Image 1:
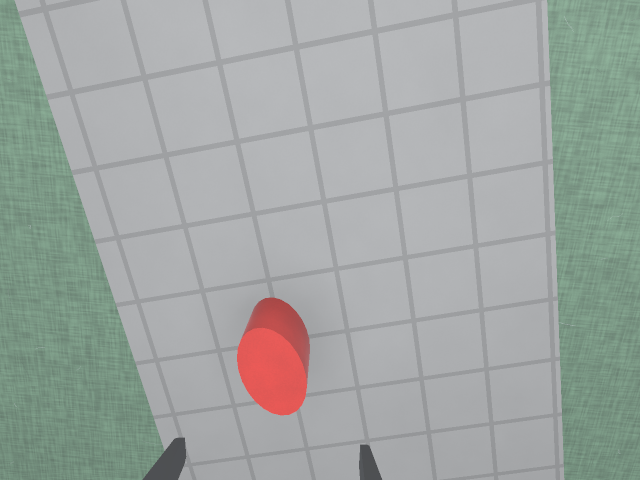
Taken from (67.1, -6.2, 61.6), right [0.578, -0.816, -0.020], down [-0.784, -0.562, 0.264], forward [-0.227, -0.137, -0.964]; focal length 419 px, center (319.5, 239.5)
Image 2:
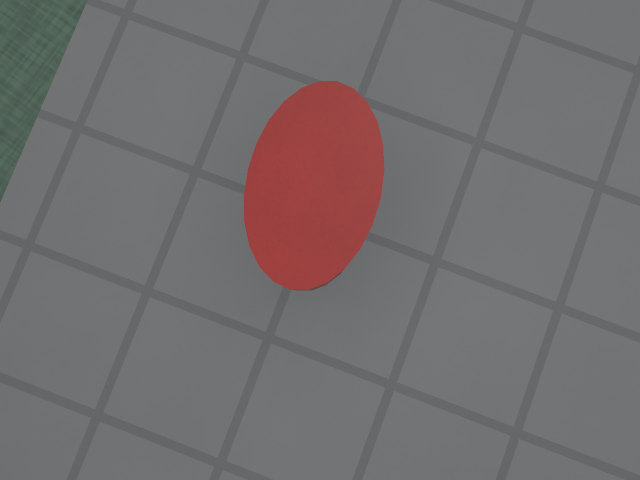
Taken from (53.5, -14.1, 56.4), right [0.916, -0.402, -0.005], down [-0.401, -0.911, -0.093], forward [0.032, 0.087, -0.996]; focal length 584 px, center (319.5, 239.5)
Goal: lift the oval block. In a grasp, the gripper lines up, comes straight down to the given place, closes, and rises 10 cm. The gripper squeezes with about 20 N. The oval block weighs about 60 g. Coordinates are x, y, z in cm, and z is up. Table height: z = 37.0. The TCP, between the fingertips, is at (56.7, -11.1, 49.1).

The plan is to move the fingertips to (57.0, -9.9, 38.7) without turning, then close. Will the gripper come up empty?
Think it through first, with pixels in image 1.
Open fingertips: (228, 305) and (333, 308)
Their height above the table: 1.7 cm
Way in: clear.
The fingers overlap it by 2.5 cm from their tips.
They meet a corner or a slope.
That's too steep for friction to hold.
Answer: Yes

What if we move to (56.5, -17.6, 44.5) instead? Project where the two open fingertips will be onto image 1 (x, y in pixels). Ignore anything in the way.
(328, 446) and (457, 451)

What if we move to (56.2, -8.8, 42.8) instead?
(182, 339) and (307, 343)
